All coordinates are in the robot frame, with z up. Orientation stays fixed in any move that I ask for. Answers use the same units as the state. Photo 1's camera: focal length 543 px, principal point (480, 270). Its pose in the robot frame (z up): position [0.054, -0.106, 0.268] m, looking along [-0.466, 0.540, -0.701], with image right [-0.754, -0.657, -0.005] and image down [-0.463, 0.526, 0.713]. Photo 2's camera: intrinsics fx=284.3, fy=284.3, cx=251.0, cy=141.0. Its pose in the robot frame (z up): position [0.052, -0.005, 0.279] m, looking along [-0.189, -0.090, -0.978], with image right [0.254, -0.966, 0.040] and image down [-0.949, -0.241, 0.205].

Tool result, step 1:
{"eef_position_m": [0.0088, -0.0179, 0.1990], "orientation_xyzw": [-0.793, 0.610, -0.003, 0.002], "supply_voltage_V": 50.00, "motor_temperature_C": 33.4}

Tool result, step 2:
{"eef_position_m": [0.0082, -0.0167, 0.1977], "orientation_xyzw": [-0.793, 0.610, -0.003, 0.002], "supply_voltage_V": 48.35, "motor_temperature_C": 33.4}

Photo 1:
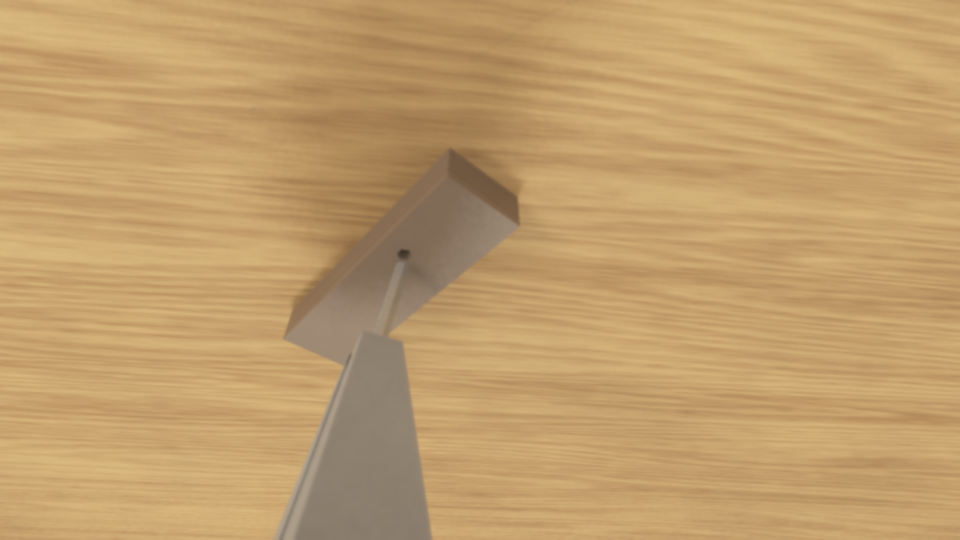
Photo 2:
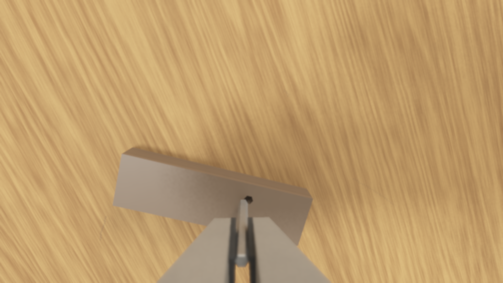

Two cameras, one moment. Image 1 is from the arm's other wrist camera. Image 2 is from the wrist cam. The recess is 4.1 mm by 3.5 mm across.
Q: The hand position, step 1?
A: [0.0088, -0.0179, 0.1990]
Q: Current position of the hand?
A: [0.0082, -0.0167, 0.1977]
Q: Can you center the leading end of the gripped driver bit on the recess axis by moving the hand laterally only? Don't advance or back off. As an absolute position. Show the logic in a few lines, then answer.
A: Now at [0.0082, -0.0167, 0.1977]
Move by [0.0011, -0.0020, 0.0000]
x: 0.0082 + 0.0011 = 0.0093
y: -0.0167 - 0.0020 = -0.0187
z: 0.1977 + 0.0000 = 0.1977
Final answer: [0.0093, -0.0187, 0.1977]
